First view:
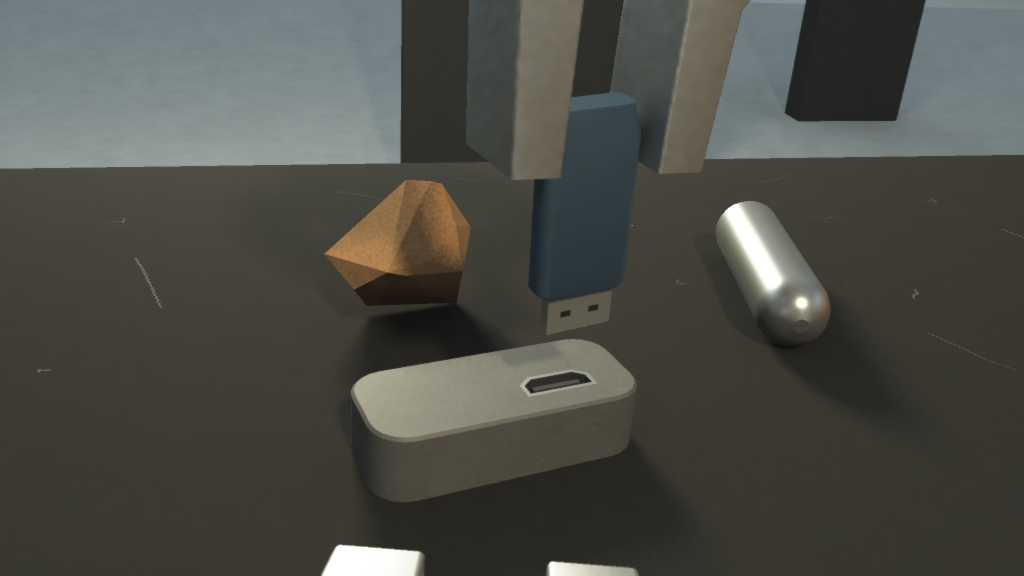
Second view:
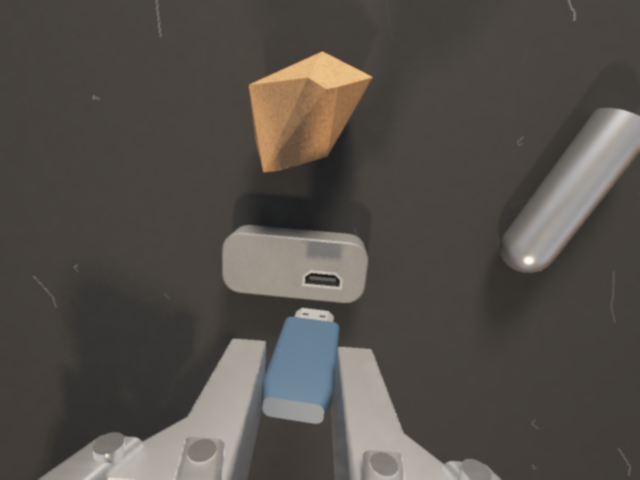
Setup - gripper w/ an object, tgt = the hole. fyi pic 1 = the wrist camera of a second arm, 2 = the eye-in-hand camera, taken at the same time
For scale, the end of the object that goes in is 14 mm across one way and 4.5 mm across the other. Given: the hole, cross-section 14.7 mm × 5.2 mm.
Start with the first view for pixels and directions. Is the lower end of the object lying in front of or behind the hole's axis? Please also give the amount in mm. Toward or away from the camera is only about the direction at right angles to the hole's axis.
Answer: In front, 6.9 mm
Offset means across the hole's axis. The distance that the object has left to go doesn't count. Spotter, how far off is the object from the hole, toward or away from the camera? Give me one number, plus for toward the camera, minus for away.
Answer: +6.9 mm
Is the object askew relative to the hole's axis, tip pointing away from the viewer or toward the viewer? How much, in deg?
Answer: Away, 5 deg
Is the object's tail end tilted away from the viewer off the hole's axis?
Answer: No
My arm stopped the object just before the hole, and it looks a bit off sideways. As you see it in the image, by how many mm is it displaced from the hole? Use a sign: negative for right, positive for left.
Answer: -2.2 mm
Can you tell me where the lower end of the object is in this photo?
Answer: (572, 322)
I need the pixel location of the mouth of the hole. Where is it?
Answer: (556, 381)
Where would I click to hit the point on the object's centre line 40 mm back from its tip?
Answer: (589, 136)
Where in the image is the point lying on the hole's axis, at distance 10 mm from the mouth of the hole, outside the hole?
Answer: (560, 341)
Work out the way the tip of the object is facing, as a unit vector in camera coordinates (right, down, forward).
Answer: [-0.04, 0.85, 0.52]
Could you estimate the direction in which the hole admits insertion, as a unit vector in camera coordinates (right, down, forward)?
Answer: [-0.06, 0.90, 0.44]
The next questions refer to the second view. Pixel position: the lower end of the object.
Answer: (315, 314)
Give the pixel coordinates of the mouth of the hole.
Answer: (322, 279)
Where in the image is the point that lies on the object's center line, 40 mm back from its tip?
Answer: (297, 391)
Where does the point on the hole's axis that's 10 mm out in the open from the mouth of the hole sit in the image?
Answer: (321, 288)
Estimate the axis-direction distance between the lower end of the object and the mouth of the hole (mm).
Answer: 18.4 mm
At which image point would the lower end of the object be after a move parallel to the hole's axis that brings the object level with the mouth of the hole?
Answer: (317, 294)
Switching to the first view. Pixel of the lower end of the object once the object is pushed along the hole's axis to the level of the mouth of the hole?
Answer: (565, 400)
